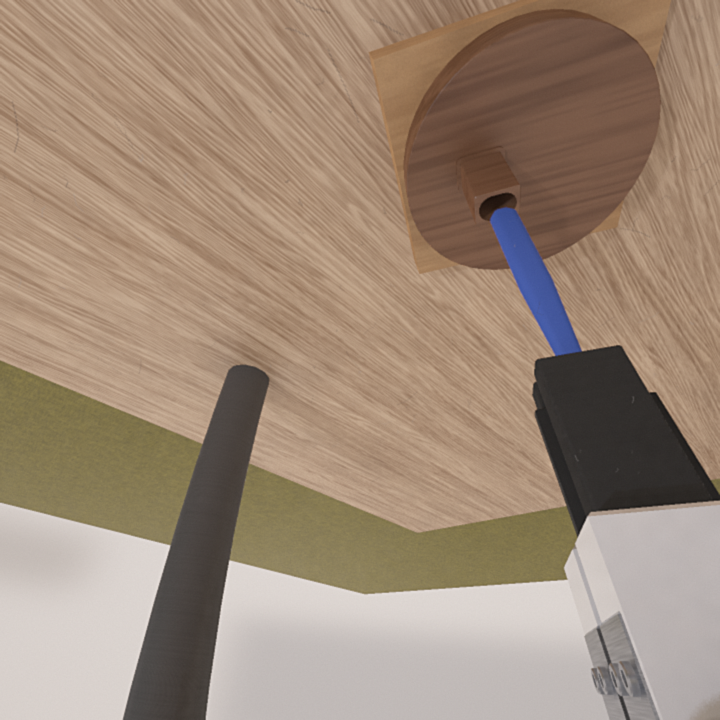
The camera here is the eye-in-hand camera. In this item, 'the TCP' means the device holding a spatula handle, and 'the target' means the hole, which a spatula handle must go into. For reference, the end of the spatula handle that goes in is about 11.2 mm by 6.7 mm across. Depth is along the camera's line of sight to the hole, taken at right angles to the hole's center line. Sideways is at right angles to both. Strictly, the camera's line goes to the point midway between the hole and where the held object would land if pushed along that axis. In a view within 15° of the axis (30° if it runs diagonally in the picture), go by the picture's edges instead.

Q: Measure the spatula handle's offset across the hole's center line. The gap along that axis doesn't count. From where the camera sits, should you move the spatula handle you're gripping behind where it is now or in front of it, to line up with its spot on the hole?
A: Behind
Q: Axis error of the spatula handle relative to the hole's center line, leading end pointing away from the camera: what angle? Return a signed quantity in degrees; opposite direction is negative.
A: 0
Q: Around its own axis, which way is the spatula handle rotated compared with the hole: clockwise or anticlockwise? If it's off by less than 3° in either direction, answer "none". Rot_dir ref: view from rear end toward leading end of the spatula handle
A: none
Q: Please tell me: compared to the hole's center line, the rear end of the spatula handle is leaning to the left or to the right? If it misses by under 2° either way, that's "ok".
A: ok
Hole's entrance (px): x=497, y=207
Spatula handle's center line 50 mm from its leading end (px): x=535, y=284
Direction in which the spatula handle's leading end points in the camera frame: [-0.01, -0.76, 0.65]
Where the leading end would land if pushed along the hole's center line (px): x=496, y=202
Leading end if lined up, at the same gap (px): x=502, y=217
